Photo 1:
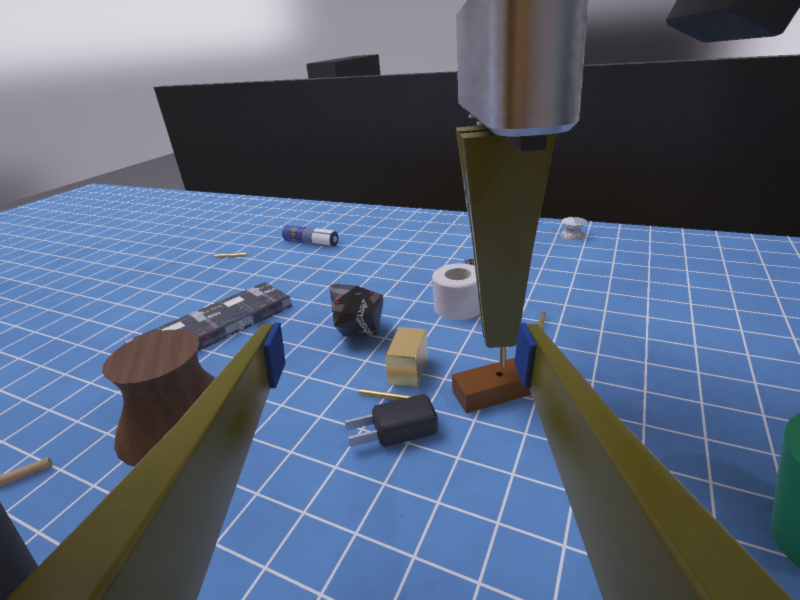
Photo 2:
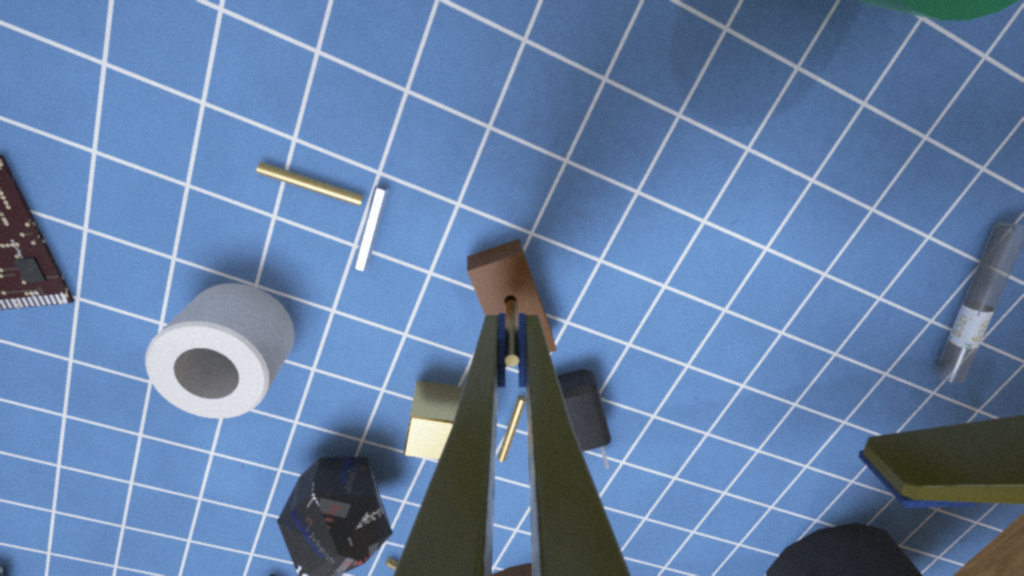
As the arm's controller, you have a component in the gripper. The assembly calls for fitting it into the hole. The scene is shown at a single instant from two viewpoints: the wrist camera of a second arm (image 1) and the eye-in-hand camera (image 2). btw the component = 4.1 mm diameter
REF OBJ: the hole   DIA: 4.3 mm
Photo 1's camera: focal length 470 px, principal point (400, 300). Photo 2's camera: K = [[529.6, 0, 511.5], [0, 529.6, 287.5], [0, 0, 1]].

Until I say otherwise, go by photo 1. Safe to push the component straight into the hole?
No. Swing the component's tail end 4 degrees closer to the camera, pivoting on its leading end. Shift the component 2 mm left. Then guide it straight in.
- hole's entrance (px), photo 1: (499, 373)
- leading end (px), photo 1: (502, 364)
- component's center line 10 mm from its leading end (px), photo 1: (503, 350)
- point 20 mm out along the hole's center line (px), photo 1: (500, 347)
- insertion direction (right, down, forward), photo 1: [0.08, 0.86, 0.50]
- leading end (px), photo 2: (512, 304)
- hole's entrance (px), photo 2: (510, 300)
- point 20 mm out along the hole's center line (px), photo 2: (514, 328)
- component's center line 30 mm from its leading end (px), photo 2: (512, 351)
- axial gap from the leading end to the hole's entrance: 7 mm
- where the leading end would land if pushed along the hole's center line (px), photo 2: (510, 296)
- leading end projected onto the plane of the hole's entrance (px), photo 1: (502, 373)
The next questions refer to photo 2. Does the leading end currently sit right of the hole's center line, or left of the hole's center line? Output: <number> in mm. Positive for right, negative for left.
0
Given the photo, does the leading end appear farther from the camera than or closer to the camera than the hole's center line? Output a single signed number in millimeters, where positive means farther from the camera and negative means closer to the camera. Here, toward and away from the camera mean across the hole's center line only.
-2
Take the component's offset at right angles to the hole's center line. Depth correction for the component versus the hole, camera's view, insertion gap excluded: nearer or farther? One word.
farther
